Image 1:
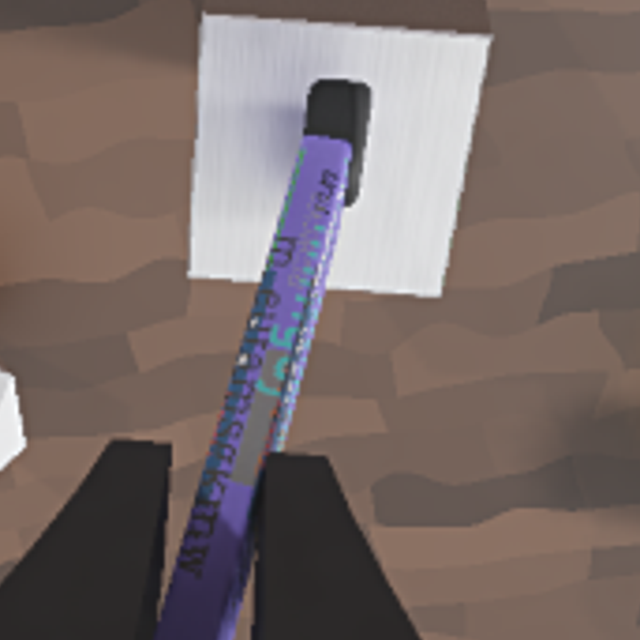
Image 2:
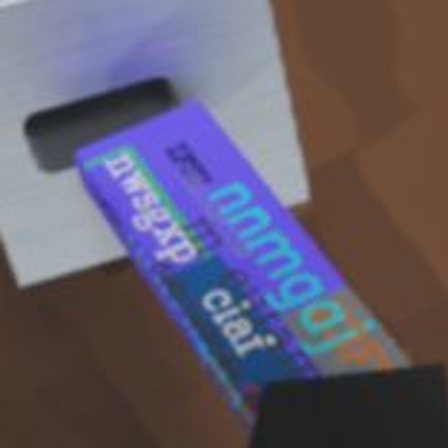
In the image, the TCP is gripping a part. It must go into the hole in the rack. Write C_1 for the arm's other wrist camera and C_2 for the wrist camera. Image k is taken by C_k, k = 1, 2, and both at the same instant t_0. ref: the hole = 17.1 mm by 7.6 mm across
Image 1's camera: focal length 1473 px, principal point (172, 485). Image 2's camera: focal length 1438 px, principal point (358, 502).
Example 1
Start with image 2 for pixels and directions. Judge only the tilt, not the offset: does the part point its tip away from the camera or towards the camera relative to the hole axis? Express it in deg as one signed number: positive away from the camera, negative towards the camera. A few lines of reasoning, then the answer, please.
Tip at (142, 144)
30 mm back along its center line: (267, 314)
If it were straight, that would be at (200, 298)
The difference has a component of 43.2 px away from the camera
At about 8.64 px/mm, that's 43.2 / 8.64 = 5.0 mm
Its back end leans asin(5.0 / 30) = 10° that way, so its tip points towards the camera
=> -10

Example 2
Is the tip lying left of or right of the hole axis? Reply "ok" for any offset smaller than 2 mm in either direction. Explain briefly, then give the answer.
Tip at (142, 144), hole at (104, 125)
Gap along the axis ≈ 4.2 mm
Pushed straight in, it lands at (135, 126)
Its miss has a component of 28.8 px right
Scale that way ≈ 9.17 px/mm
Offset = 28.8 / 9.17 = 3.1 mm
=> Right

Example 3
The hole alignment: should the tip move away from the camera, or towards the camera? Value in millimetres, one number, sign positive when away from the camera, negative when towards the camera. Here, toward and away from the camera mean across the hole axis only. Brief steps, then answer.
Image 2: tip at (142, 144), hole at (104, 125)
Image 1: tip at (321, 186), hole at (334, 145)
Let g be the gap along the axis, d the offset away from image 2's camera, and s the offset to the right in image 2
s ≈ 3.1 mm
In image 2 it looks 3.0 mm out along the axis: 0.47 g + 0.88 d - 0.02 s = 3.0
In image 1 it looks -1.5 mm across the axis (right is positive): -1.0 d - 0.07 s = -1.5
Solving: g = 4.1 mm, d = 1.3 mm
=> -1.3

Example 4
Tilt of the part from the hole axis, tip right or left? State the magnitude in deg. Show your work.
Tip at (142, 144)
30 mm back along its center line: (267, 314)
If it were straight, that would be at (200, 298)
The difference has a component of 58.9 px right
At about 10.57 px/mm, that's 58.9 / 10.57 = 5.6 mm
Its back end leans asin(5.6 / 30) = 11° that way, so its tip points left
=> 11 deg left
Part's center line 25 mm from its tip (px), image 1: (279, 337)
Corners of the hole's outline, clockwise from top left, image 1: (309, 76), (375, 81), (357, 209), (295, 204)
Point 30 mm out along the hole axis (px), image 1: (333, 288)
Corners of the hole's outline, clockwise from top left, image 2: (17, 116), (171, 72), (187, 134), (39, 178)
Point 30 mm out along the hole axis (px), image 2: (155, 274)
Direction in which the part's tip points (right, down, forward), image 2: [-0.48, -0.68, 0.55]
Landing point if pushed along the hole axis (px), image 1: (321, 168)

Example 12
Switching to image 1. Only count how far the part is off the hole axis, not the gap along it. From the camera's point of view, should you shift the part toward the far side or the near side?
The near side

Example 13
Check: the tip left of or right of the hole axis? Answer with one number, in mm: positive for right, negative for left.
-1.4

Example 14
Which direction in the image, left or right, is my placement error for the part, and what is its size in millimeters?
Left, 1.4 mm
